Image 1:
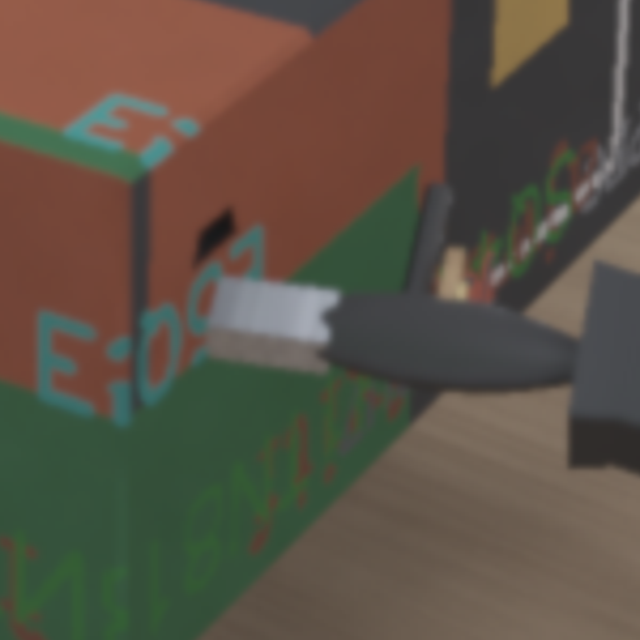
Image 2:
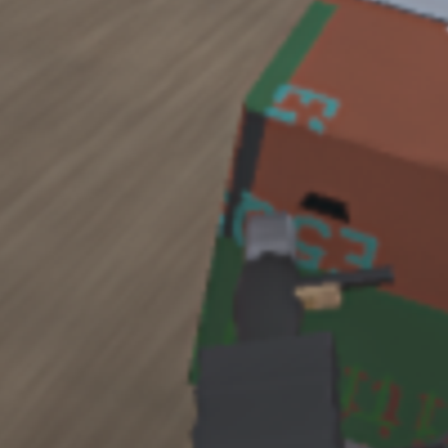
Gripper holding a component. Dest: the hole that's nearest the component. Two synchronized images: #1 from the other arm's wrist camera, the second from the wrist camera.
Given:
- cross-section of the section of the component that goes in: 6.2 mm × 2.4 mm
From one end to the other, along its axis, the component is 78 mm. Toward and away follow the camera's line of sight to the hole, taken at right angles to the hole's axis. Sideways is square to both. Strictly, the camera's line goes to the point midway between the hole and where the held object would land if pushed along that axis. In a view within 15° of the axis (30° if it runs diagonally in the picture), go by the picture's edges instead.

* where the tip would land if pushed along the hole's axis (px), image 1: (174, 298)
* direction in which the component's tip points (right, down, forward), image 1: [-0.94, -0.08, 0.33]
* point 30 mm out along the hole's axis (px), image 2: (250, 356)
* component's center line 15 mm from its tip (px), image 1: (428, 341)
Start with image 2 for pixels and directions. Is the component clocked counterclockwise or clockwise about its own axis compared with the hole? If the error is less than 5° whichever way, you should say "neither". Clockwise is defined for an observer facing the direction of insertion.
counterclockwise
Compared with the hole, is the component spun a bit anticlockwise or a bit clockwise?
anticlockwise
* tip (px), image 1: (215, 311)
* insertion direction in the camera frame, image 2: [0.29, -0.42, 0.86]
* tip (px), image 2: (268, 221)
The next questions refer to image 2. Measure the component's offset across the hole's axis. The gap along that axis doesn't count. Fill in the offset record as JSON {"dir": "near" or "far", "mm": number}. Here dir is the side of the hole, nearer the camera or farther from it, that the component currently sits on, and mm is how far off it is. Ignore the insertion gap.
{"dir": "far", "mm": 3.6}
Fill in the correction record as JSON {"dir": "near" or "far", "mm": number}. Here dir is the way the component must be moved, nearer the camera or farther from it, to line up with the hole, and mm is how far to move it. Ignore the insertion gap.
{"dir": "near", "mm": 3.6}
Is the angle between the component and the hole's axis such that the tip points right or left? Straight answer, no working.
left
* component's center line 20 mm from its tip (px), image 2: (268, 329)
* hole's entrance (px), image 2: (325, 206)
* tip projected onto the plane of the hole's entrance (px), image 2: (276, 207)
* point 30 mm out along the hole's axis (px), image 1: (607, 356)
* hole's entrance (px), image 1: (215, 234)
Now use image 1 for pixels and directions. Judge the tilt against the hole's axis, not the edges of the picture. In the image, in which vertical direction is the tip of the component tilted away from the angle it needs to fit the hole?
Down
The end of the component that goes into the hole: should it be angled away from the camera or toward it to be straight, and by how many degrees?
Away from the camera, 14°
